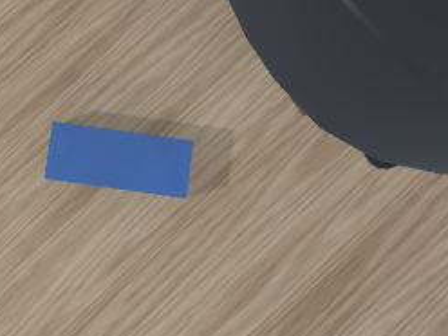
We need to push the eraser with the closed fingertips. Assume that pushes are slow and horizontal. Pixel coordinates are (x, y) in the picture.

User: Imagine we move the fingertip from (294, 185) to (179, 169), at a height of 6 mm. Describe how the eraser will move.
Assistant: It slides along with almost no turn.
